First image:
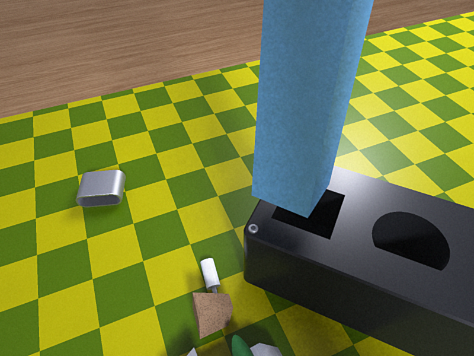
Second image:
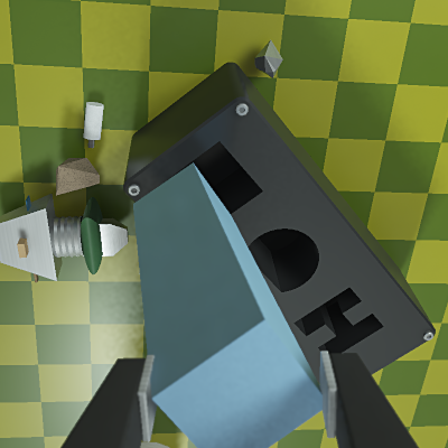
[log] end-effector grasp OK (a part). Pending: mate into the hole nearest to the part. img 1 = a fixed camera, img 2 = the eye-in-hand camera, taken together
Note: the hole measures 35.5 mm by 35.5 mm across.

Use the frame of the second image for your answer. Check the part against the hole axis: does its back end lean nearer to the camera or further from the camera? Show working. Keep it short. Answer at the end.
If it were straight, the part would be seen about 31° from end-on
It's seen about 23° from end-on
Its back end leans 31 - 23 = 8° nearer to the camera, so its tip points further from the camera
Answer: Nearer
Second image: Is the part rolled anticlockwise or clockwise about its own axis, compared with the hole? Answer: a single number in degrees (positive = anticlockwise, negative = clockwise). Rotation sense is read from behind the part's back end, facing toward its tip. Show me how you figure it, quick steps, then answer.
Across its tip, its midline runs from [154, 230] to [212, 190]
Matched to the hole, that would run from [156, 233] to [210, 187]
So it's rolled about 6° clockwise
Answer: -6
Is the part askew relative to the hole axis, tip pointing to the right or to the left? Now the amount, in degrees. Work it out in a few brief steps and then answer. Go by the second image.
Tip at [183, 210]
50 mm back along its center line: [199, 262]
If it were straight, that would be at [185, 280]
The difference has a component of 16.3 px to the right
At about 2.74 px/mm, that's 16.3 / 2.74 = 5.9 mm
Its back end leans asin(5.9 / 50) = 7° that way, so its tip points to the left
Answer: Left, 7 degrees
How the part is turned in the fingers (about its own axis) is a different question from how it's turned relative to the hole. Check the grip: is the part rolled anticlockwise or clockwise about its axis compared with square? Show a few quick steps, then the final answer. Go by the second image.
Across its tip, its midline runs from [154, 230] to [212, 190]
Square in the fingers, that would run from [147, 214] to [218, 206]
So it's rolled about 31° anticlockwise
Answer: Anticlockwise
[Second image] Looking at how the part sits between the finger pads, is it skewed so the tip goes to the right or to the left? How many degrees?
Left, 12 degrees
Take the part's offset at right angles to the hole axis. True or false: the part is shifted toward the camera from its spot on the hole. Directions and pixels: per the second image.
True
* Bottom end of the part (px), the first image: [291, 189]
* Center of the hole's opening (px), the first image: [309, 206]
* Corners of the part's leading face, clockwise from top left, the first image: [277, 166], [329, 184], [307, 218], [251, 195]
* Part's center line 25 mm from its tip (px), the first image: [297, 151]
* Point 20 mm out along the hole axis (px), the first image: [314, 184]
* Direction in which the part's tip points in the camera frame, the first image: [-0.03, 0.79, 0.62]
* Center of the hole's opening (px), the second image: [213, 187]
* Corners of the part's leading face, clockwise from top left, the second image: [133, 204], [193, 162], [231, 216], [174, 255]
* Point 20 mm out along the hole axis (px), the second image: [215, 208]
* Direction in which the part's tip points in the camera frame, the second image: [-0.21, -0.27, 0.94]
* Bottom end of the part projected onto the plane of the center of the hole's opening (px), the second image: [182, 186]
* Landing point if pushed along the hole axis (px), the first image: [287, 213]
